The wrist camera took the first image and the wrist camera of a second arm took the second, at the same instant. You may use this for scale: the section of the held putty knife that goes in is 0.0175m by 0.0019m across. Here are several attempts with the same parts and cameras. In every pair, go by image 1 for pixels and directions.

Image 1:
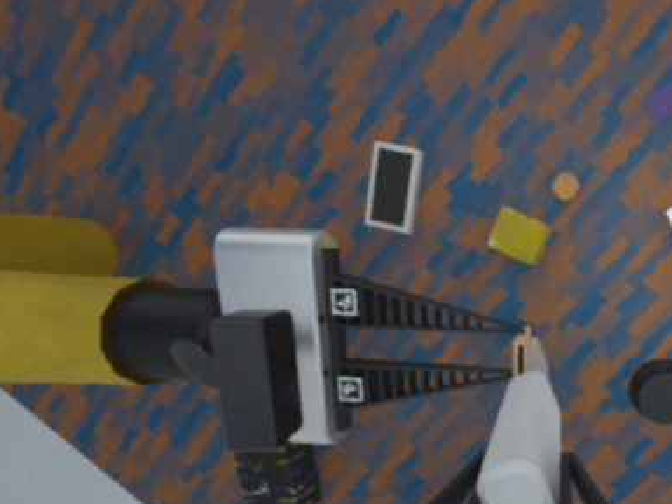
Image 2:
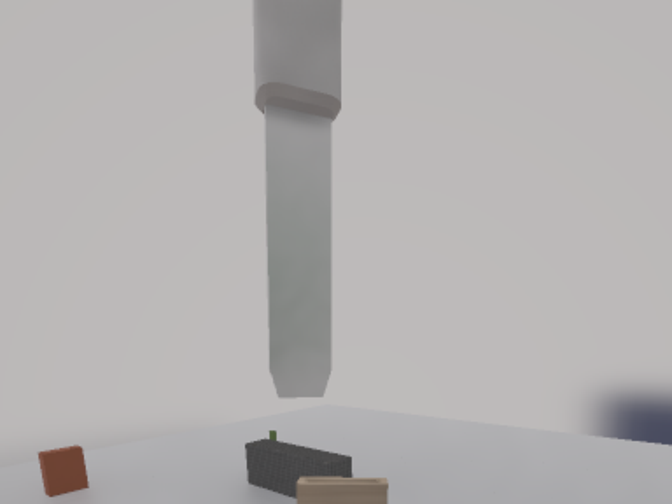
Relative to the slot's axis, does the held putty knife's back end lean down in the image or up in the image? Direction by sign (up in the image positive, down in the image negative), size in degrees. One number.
0

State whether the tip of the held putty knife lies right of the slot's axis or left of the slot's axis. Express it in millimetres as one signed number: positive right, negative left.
12.4

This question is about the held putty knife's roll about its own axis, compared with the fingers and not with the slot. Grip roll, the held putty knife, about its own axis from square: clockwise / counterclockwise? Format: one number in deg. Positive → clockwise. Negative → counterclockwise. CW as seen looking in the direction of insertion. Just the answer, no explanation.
-22

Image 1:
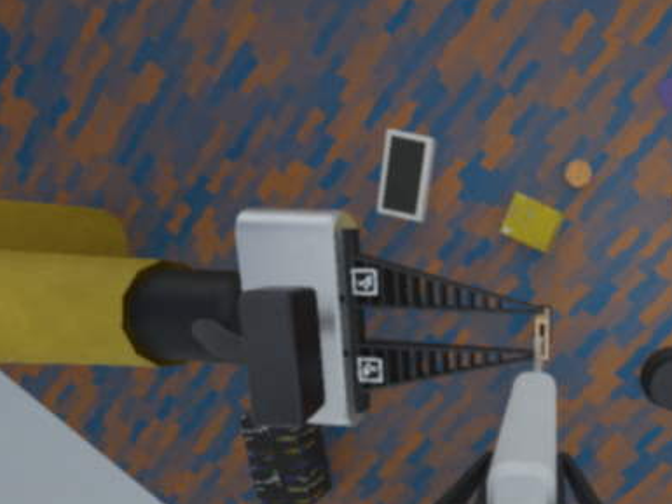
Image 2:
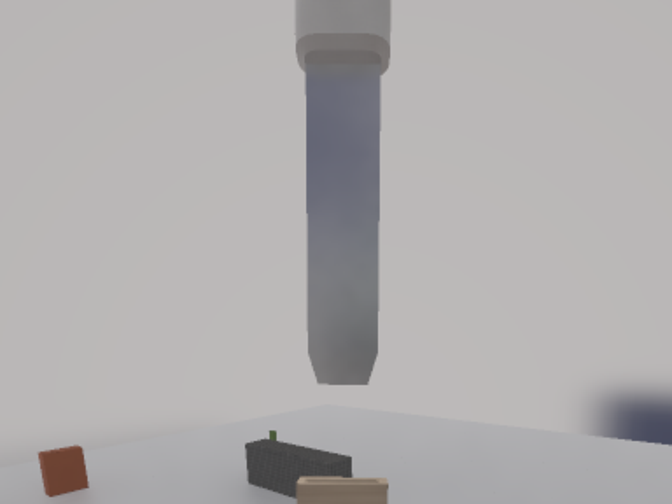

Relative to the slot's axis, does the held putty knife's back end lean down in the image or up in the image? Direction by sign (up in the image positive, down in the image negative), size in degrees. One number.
0

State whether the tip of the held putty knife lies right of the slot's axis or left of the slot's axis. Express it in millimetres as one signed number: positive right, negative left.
0.0

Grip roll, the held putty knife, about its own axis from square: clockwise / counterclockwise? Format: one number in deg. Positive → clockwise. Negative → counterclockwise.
0

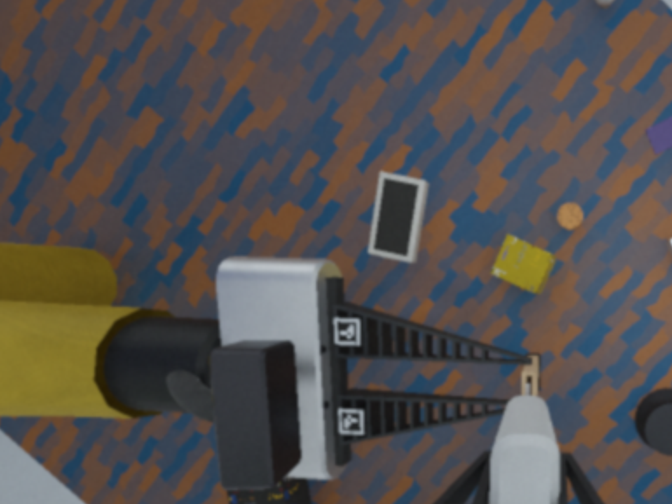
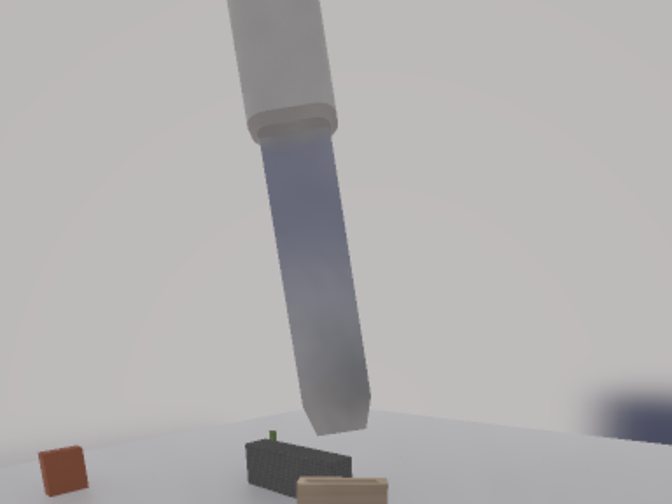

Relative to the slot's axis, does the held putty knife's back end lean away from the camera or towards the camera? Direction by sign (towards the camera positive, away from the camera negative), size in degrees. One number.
10

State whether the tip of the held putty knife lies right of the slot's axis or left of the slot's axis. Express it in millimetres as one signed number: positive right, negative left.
-0.1

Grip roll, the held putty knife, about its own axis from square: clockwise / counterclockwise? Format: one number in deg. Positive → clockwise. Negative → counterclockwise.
0

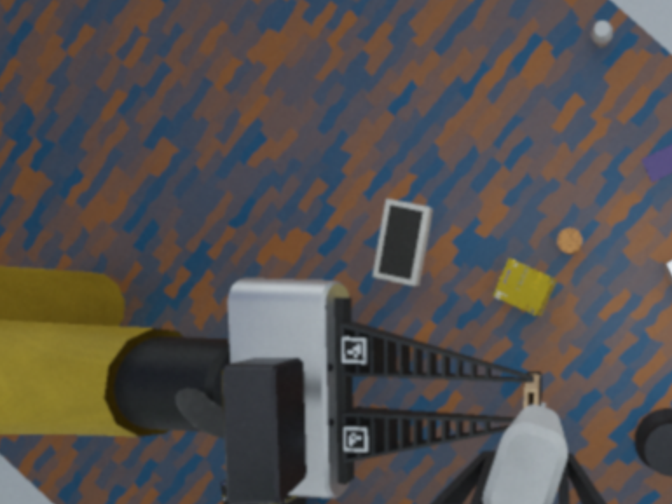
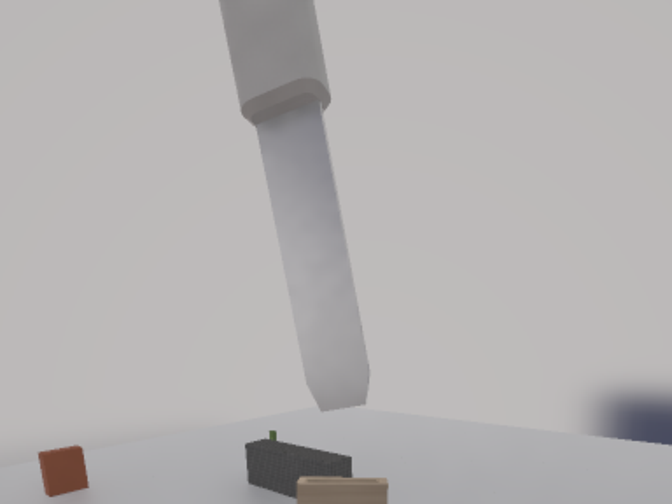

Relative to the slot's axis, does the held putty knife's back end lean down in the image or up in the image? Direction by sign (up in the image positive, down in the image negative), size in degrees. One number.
11

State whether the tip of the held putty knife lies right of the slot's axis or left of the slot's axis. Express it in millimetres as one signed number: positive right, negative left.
5.2

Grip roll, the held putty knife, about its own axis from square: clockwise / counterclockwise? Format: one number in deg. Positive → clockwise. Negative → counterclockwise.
17

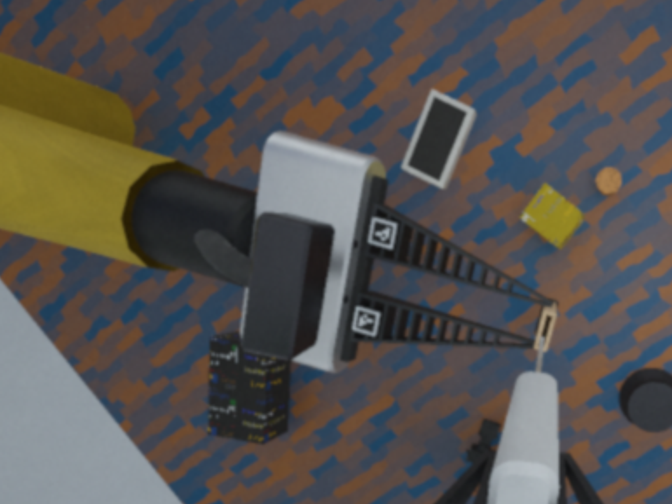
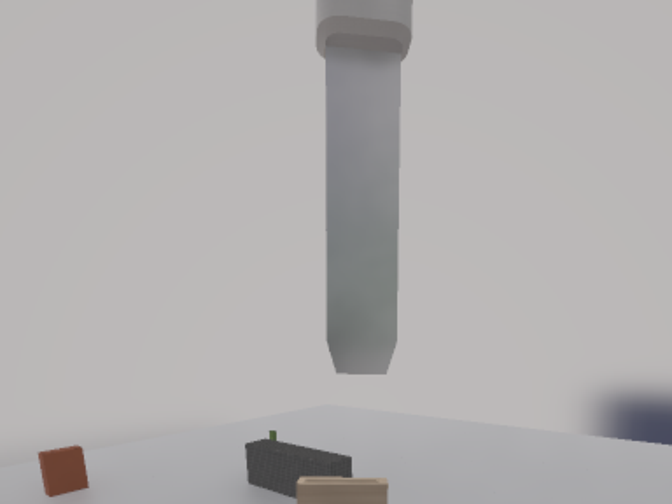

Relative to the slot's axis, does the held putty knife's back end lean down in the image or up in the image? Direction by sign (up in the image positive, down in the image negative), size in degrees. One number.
0

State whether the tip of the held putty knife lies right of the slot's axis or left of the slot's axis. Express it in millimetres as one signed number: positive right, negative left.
-1.8

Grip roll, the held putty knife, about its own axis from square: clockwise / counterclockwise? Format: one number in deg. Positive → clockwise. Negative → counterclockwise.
6
